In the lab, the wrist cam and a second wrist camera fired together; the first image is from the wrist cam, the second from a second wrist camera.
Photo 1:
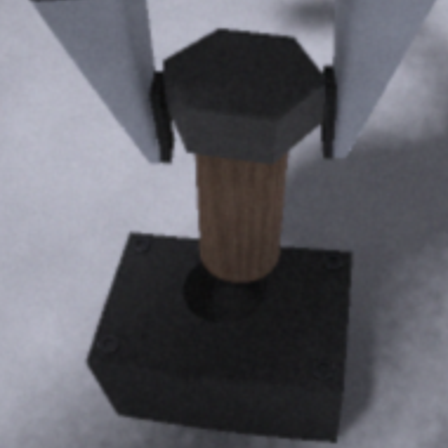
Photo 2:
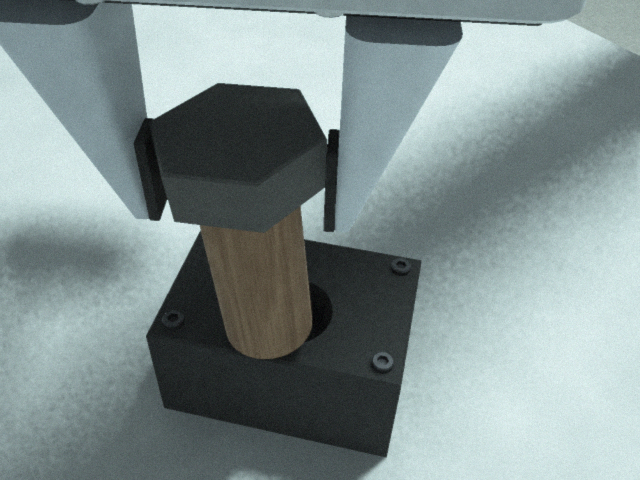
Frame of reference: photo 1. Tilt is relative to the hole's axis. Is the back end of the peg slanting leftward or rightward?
It slants rightward.

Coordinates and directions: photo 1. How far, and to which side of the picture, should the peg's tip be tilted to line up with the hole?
5° to the right

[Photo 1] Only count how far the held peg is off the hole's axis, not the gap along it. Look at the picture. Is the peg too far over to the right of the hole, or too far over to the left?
right

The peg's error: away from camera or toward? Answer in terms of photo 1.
Away from the camera.
